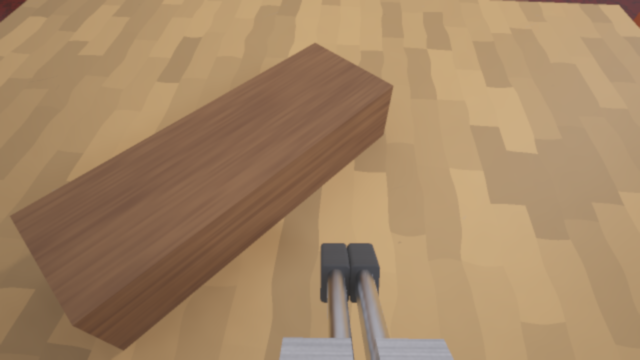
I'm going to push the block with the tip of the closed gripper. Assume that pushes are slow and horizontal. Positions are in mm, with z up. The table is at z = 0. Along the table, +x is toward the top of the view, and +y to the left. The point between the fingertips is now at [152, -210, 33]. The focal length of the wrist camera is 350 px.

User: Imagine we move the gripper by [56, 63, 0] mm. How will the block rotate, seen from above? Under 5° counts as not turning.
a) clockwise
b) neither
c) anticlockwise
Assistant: a

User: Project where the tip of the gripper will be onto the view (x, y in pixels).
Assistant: [214, 153]

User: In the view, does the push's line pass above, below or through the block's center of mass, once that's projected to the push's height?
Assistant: Below it

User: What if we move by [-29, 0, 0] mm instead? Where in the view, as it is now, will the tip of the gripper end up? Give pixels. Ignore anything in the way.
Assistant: [350, 339]

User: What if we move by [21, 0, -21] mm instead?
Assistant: [341, 237]
